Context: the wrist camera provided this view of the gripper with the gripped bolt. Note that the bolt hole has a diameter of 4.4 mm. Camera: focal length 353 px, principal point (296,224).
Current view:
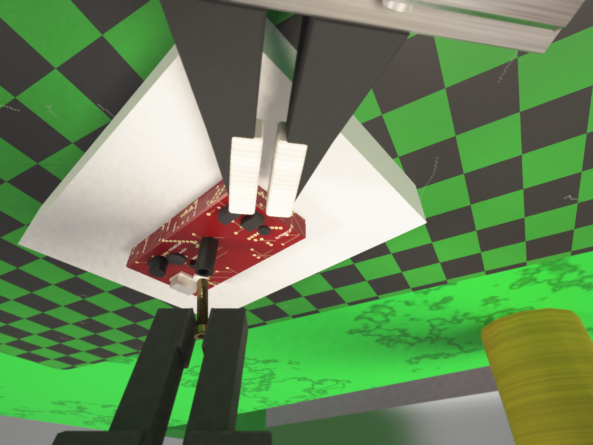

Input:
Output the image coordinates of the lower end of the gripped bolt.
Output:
(202,280)

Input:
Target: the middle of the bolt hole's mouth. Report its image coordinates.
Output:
(203,272)

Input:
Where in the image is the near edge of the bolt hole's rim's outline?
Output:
(204,269)

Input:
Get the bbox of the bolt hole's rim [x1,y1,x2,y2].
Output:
[197, 268, 209, 275]

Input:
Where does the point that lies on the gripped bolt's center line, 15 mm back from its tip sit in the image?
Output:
(202,318)

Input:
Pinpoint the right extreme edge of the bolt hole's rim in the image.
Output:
(209,273)

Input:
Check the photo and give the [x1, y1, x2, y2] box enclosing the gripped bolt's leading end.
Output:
[197, 277, 208, 283]

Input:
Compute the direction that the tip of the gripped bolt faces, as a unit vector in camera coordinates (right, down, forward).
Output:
[-0.17, -0.76, 0.63]

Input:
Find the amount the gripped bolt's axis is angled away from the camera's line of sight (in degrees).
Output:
58

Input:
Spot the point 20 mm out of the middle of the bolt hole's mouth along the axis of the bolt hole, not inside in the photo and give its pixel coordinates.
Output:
(194,323)

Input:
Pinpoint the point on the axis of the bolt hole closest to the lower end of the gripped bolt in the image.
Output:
(202,279)

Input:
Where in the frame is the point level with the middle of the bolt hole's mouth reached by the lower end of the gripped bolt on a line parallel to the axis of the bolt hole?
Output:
(204,273)

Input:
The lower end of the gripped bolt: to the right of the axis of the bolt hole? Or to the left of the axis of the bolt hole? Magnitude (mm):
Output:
0.2 mm right

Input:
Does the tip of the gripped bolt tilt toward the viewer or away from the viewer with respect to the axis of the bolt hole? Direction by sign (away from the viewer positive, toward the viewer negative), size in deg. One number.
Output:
4

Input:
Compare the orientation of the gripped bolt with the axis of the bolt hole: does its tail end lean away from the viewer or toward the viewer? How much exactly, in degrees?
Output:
4° toward

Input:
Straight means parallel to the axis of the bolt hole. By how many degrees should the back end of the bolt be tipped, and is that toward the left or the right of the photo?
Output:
9°, toward the left.

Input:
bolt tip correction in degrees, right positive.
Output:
9

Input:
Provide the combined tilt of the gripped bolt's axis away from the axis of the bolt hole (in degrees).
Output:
10
